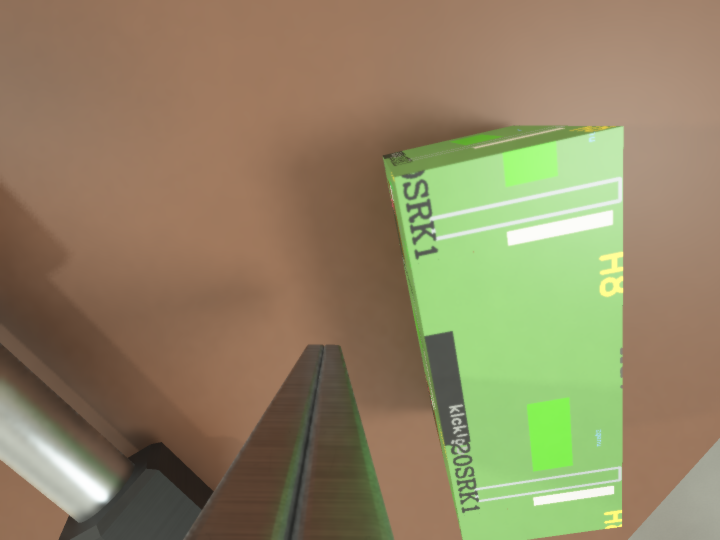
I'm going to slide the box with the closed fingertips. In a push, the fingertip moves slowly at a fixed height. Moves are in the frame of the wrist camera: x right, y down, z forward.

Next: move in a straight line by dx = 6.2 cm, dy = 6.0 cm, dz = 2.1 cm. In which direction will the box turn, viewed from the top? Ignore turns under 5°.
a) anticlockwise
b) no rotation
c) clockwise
a

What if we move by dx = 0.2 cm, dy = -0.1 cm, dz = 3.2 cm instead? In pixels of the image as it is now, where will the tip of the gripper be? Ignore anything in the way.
[339, 334]

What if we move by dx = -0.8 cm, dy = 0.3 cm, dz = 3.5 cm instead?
[311, 343]

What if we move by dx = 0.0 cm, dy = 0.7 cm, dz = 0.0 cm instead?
[323, 381]

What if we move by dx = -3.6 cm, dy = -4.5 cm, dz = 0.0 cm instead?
[188, 188]
